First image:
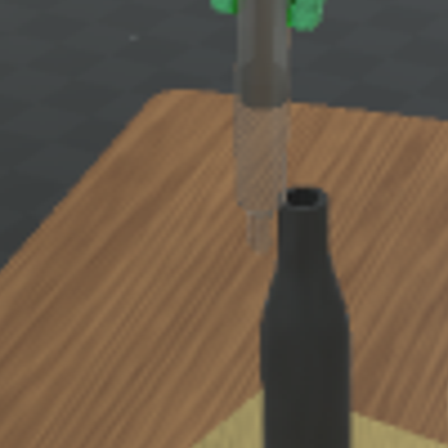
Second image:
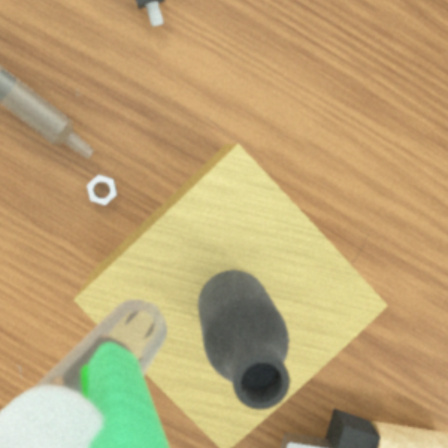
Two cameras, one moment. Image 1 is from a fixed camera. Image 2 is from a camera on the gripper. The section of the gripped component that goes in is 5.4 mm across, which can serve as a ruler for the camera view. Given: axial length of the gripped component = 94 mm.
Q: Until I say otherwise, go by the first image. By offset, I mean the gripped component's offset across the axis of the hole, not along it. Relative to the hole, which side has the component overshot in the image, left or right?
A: Left
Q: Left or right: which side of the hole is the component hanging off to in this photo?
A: left
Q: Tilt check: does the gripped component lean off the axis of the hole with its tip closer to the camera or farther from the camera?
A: Farther
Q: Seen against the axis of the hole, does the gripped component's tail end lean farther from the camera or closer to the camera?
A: Closer
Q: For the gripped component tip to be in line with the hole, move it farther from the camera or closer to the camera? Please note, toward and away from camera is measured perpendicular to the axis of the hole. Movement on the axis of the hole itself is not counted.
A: Farther
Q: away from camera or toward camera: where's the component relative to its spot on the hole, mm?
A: toward camera, 25.6 mm
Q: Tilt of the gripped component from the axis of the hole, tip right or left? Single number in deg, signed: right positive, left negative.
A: -2
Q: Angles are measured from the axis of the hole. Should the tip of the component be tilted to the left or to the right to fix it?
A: The tip should be tilted to the right.
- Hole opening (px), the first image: [303, 197]
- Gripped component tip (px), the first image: [259, 247]
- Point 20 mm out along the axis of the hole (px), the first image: [301, 118]
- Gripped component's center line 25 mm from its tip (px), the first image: [261, 152]
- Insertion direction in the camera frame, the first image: [0.02, 0.93, 0.36]
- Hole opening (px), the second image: [261, 382]
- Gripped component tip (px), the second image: [149, 313]
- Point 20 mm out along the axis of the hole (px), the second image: [273, 415]
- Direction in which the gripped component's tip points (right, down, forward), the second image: [0.21, -0.05, 0.98]
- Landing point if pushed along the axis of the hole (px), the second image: [149, 311]
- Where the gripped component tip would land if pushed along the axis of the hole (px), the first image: [259, 253]
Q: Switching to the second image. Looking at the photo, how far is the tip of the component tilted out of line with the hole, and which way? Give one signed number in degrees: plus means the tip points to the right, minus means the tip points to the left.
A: 8°
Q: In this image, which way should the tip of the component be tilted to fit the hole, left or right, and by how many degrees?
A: Left, 8 degrees
